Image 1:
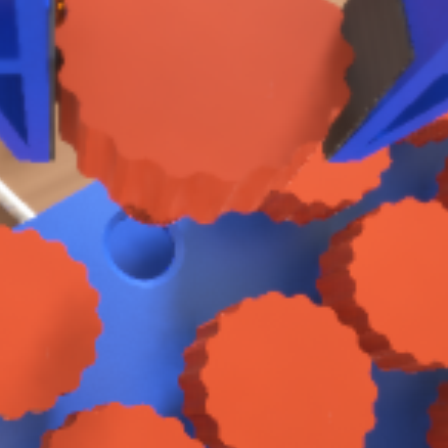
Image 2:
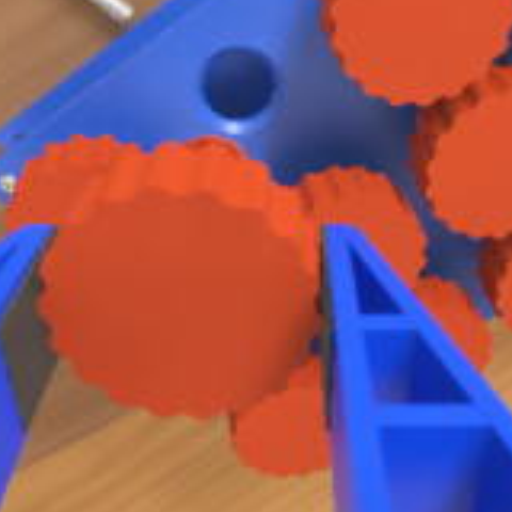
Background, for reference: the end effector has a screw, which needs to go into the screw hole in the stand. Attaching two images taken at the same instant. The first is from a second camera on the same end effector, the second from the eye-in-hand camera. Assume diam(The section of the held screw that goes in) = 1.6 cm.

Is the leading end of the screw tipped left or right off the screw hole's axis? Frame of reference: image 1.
Right

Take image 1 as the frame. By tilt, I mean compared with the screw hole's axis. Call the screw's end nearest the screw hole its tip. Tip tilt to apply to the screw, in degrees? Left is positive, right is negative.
+8.6°

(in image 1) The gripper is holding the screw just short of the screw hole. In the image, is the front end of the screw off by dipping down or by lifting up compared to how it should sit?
down

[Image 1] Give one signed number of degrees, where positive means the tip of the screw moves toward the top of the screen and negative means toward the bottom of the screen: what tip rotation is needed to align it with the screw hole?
3.4
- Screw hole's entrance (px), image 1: (144, 245)
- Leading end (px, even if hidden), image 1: (154, 189)
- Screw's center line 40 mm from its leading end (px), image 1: (194, 72)
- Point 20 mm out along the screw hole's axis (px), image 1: (168, 221)
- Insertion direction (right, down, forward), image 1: [-0.15, 0.29, 0.95]
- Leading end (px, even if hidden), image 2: (211, 173)
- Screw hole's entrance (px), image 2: (239, 91)
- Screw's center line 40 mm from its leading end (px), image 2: (186, 290)
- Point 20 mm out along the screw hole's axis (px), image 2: (248, 127)
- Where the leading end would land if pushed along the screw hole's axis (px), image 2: (200, 94)
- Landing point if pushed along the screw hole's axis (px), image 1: (108, 244)

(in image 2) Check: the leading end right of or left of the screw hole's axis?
Left

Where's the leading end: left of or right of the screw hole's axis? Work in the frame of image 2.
Left
